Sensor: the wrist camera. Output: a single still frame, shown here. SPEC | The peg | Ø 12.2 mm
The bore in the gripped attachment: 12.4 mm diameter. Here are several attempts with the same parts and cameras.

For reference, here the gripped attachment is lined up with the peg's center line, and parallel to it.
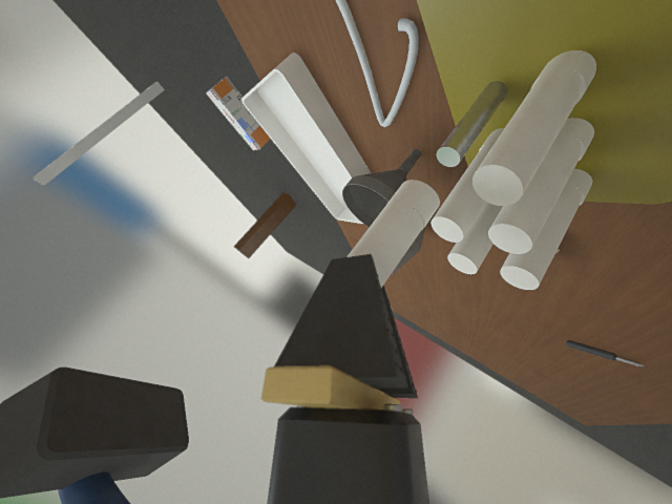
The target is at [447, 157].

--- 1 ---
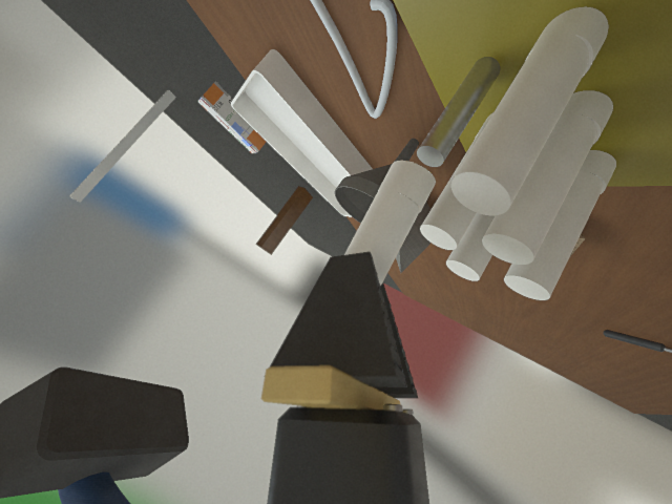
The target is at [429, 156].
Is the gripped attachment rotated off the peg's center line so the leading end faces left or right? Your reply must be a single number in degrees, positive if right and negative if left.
-5
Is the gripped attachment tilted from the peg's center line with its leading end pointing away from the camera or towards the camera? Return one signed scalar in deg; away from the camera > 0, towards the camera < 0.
-8
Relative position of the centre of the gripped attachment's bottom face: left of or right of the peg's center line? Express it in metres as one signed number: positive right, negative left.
-0.002
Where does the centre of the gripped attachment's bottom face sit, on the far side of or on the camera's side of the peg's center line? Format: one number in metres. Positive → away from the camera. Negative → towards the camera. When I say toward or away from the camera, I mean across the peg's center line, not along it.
0.001
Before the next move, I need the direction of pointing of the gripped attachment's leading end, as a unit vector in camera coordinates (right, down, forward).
[0.47, -0.88, 0.04]
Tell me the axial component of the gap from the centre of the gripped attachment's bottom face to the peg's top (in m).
0.010

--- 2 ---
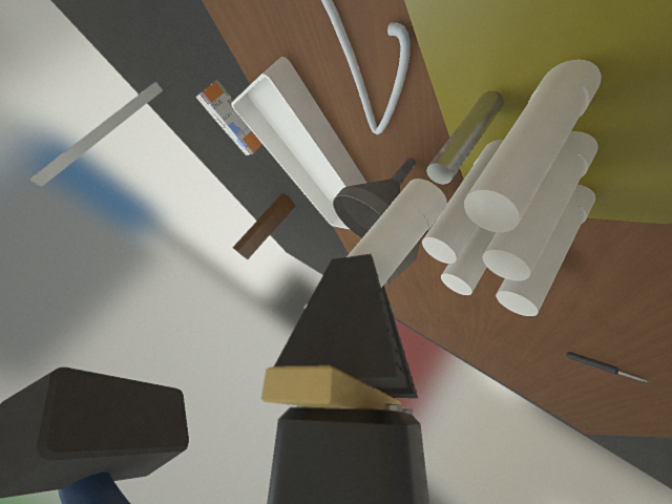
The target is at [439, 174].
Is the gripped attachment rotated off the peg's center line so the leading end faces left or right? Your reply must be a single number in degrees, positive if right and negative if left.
3
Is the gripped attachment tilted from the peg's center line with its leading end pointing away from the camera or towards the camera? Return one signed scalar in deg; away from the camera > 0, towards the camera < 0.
-4
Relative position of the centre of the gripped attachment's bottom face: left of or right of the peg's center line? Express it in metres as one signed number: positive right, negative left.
0.001
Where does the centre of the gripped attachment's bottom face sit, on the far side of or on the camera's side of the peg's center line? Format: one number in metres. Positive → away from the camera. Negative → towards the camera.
0.002
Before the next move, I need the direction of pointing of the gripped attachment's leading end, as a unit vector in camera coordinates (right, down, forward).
[0.64, -0.75, 0.17]
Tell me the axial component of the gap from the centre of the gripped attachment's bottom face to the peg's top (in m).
0.011

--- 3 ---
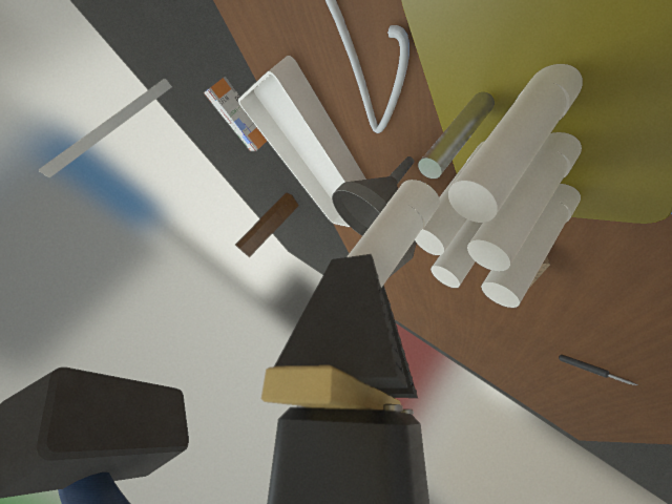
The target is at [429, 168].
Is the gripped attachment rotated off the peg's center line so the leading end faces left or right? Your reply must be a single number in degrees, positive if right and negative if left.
-2
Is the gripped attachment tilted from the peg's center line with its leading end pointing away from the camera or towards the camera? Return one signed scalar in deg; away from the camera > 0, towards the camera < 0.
0
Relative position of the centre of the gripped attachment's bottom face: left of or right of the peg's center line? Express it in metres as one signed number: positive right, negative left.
0.004
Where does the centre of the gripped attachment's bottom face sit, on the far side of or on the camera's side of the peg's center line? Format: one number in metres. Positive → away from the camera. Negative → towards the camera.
0.001
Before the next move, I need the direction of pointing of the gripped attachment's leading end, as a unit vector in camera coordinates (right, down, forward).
[0.60, -0.76, 0.25]
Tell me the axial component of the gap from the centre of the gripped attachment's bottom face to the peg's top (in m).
0.015

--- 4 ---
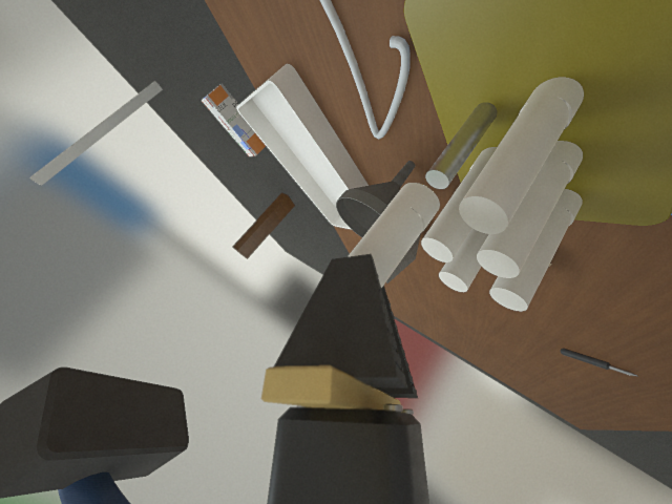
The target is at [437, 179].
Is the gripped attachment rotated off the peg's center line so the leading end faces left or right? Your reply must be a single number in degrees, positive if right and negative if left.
1
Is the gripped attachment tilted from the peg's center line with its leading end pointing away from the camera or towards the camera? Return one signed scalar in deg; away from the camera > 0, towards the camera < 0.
2
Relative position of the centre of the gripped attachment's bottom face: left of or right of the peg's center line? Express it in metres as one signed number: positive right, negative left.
-0.001
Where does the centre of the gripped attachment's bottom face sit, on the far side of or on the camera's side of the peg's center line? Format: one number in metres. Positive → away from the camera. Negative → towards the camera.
-0.002
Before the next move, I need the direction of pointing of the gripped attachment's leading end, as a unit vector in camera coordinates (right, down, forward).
[0.61, -0.74, 0.28]
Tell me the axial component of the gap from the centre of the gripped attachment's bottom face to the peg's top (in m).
0.015

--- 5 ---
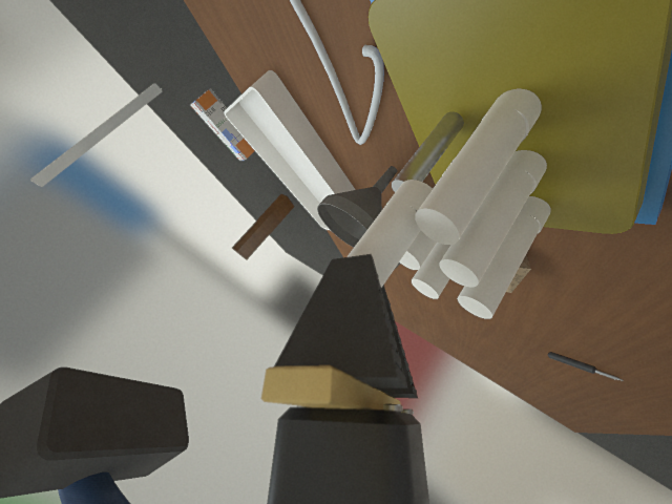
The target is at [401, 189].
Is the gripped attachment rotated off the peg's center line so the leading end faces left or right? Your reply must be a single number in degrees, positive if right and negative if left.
0
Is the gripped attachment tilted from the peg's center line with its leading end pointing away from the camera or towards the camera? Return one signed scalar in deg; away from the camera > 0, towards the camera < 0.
0
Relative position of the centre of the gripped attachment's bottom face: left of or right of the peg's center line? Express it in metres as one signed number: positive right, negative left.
0.009
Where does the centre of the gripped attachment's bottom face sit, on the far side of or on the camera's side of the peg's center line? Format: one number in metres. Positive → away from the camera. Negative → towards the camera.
-0.007
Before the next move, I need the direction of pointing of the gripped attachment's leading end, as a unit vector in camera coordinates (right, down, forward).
[0.59, -0.76, 0.26]
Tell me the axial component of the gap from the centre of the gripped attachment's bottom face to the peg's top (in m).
0.002

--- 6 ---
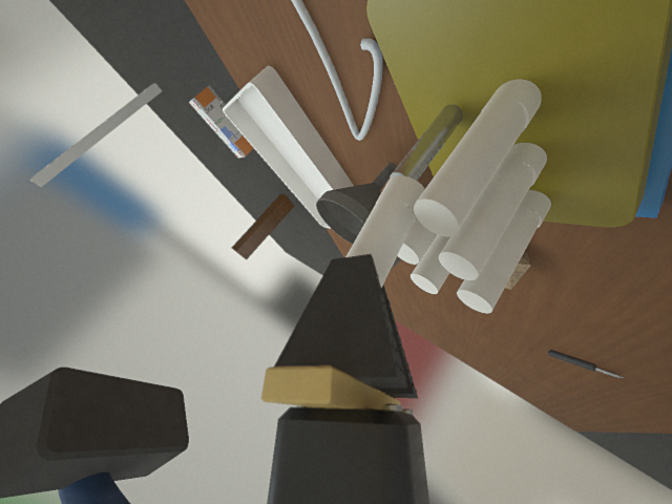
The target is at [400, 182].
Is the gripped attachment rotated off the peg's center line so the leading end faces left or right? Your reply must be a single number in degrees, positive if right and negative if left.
-8
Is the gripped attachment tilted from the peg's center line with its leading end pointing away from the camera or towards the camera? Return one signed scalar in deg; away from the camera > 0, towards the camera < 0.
3
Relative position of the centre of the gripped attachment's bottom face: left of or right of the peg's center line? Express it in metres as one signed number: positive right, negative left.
0.005
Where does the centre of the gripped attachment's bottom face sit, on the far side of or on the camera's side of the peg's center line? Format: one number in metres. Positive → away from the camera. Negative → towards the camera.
-0.003
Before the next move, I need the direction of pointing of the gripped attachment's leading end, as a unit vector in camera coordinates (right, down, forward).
[0.48, -0.82, 0.32]
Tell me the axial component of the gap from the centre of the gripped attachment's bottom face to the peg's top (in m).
0.004

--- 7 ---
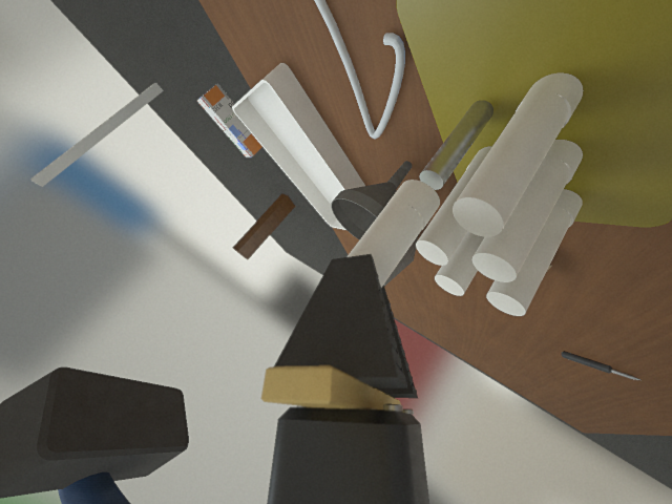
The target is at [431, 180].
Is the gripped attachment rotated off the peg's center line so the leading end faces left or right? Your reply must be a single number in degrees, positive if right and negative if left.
0
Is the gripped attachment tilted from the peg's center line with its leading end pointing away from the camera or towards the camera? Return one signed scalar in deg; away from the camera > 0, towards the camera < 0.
0
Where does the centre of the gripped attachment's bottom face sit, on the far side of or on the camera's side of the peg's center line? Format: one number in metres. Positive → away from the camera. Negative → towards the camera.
0.000
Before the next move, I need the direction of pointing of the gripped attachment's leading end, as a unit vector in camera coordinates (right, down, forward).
[0.60, -0.76, 0.25]
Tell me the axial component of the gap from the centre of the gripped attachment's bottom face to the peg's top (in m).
0.010
